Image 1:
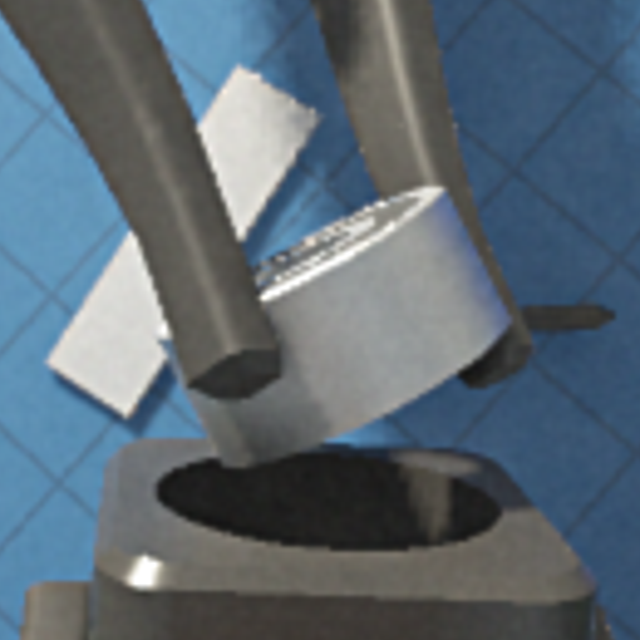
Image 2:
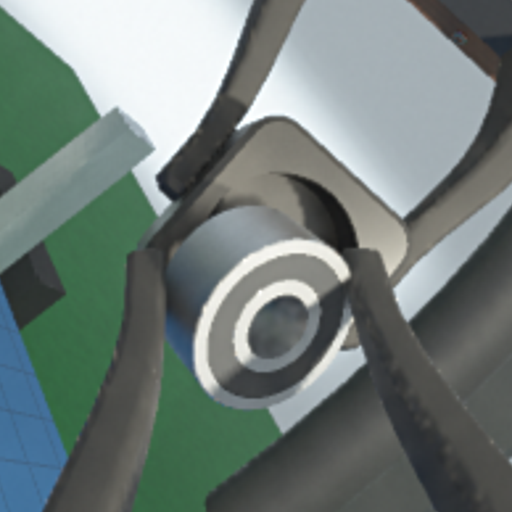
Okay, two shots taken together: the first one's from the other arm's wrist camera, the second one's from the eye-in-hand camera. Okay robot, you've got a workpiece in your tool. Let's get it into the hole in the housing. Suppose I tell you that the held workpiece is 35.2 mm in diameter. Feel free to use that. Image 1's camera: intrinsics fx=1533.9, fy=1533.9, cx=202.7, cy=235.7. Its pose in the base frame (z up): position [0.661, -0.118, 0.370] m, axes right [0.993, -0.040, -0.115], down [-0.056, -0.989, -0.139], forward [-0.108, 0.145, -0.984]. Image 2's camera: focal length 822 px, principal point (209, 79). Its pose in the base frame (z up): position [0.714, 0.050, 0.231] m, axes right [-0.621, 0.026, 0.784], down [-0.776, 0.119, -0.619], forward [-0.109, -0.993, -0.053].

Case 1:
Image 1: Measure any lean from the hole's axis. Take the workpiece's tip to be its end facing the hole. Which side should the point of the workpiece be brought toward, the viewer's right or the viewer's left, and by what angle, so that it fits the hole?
The viewer's left, 30°

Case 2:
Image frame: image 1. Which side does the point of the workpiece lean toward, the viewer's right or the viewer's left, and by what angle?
The viewer's right, 30°

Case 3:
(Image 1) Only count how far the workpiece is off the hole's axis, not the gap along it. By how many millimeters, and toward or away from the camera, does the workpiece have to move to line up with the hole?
12 mm toward the camera.

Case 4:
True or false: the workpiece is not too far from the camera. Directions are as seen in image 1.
False

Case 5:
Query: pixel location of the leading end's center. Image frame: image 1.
(362, 386)

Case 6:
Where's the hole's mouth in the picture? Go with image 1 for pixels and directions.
(326, 496)

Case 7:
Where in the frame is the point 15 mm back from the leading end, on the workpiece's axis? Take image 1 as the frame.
(300, 265)

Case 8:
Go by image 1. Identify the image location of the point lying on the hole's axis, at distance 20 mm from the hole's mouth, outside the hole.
(337, 303)

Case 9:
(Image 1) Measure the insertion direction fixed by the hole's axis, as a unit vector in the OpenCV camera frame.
[-0.05, 0.99, 0.11]

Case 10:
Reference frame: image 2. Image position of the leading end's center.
(237, 286)

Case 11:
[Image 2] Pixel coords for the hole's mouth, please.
(280, 254)

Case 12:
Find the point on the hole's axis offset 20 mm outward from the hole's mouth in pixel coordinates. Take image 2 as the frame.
(304, 263)

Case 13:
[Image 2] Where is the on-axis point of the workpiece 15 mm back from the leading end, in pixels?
(276, 325)

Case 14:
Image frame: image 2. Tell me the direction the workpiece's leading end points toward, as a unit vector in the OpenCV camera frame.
[-0.46, -0.27, 0.85]

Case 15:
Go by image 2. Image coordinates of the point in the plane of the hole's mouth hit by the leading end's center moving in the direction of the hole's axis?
(229, 280)

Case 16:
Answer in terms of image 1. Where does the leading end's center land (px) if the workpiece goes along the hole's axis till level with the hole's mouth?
(357, 468)
